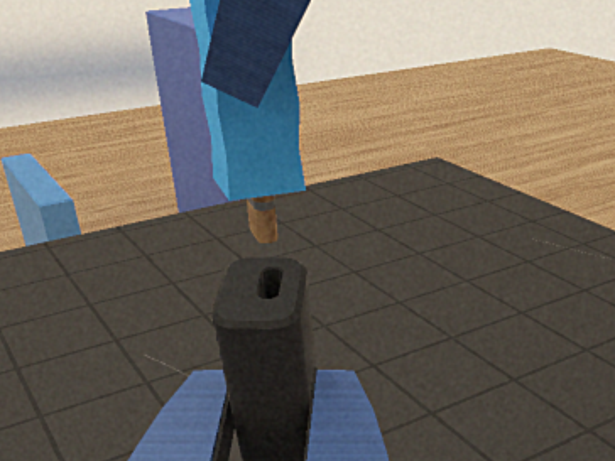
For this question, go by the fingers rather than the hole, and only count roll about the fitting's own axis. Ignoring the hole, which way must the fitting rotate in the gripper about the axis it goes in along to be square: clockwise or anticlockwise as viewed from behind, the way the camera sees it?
clockwise
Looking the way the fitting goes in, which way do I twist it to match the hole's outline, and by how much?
Clockwise, 23.1°
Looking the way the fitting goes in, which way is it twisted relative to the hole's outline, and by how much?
Counterclockwise, 23.1°
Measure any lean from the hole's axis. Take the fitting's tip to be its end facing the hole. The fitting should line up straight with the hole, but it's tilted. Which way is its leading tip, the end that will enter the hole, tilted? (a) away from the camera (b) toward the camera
b
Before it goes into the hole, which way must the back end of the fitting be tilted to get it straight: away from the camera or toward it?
The back end must be tilted 11.6° toward the camera.
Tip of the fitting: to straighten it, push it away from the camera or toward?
Away
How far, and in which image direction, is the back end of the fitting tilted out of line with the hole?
1.7° to the right
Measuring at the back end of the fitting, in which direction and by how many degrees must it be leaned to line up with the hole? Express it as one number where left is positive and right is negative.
+1.7°
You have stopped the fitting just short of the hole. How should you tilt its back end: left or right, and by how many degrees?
Left, 1.7°
